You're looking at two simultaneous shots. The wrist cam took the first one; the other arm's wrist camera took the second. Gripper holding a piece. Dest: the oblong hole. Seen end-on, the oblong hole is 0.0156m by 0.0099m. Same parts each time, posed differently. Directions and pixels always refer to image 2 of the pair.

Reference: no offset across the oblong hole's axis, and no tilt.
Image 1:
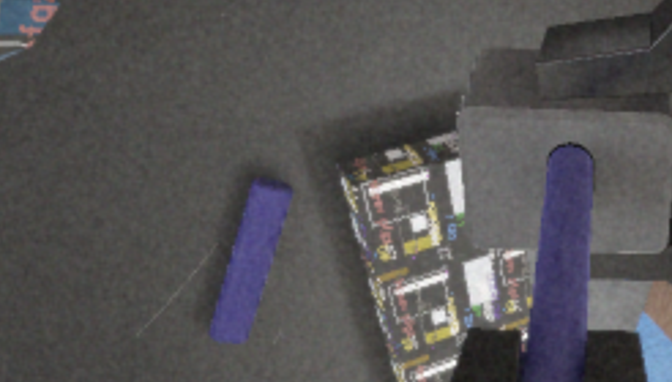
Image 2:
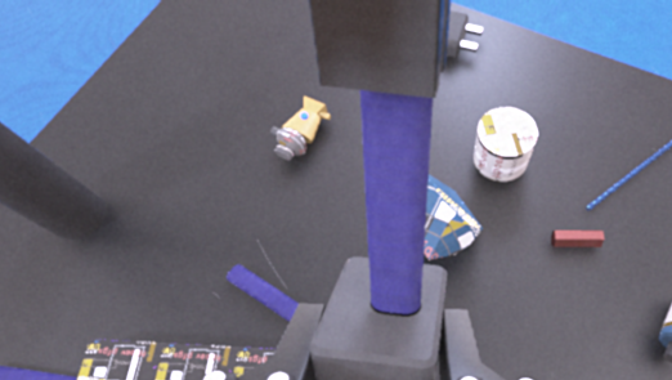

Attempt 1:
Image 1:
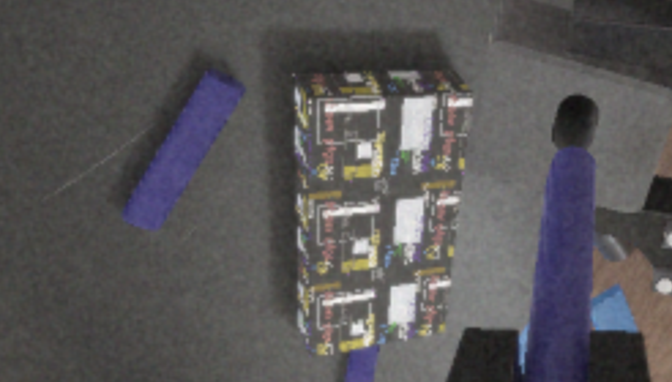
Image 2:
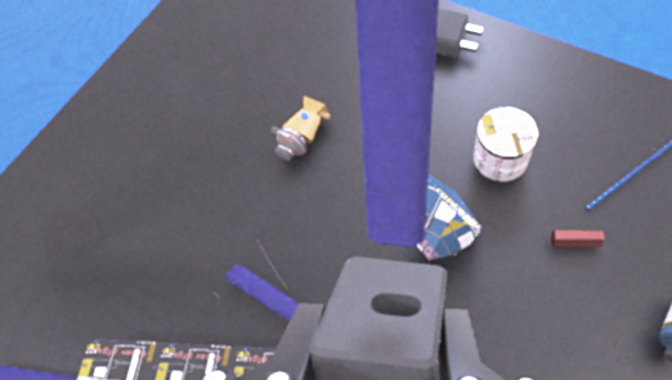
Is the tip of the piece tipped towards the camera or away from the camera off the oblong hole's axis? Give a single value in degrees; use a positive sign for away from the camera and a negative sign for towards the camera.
0

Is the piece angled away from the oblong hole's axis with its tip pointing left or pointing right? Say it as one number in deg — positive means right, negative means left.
0

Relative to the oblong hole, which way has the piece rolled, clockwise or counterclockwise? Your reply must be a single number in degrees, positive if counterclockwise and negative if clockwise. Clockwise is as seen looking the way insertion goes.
0

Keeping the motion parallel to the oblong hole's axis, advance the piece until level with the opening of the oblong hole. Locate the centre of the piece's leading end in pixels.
[396, 304]

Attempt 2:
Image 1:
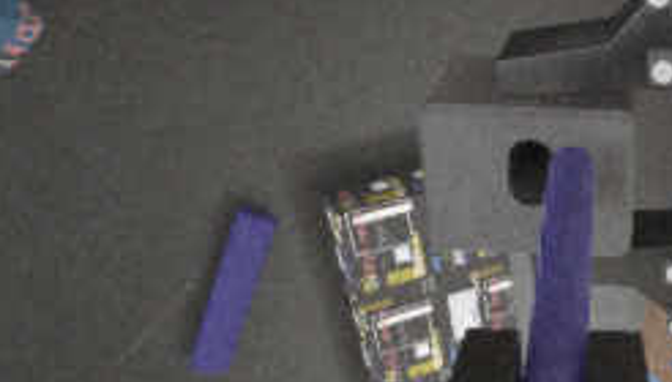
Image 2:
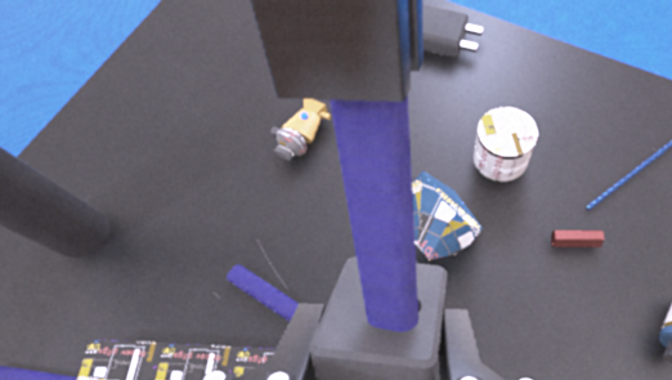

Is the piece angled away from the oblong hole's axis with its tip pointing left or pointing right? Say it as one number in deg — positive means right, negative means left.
4

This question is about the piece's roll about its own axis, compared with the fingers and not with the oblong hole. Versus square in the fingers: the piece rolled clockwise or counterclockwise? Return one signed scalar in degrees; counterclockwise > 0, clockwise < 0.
-9

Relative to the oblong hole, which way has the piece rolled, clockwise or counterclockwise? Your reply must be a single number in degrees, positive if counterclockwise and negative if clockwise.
-9

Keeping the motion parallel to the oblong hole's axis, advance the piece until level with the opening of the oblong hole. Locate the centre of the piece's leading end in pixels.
[392, 324]
